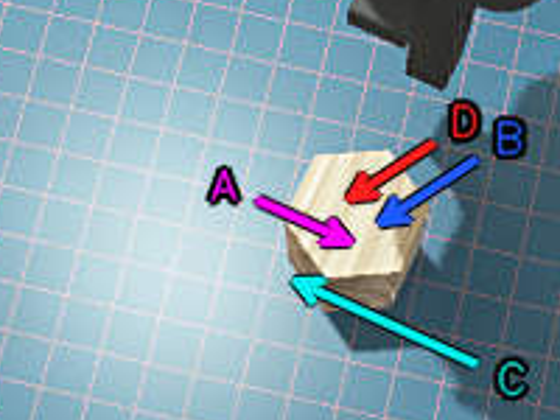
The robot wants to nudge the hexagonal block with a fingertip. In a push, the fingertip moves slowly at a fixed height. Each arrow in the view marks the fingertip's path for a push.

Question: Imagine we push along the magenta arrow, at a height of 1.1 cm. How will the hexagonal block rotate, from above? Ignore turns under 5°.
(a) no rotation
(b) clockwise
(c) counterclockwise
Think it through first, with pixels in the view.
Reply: The push goes from (259, 201) to (347, 241).
In the view, it goes mostly right.
The center of mass is at (355, 235). Projected to the push's height, it's at (354, 244).
The push's line passes through the center of mass.
Pushing right, through the center of mass, slides it with almost no turn.
Answer: a
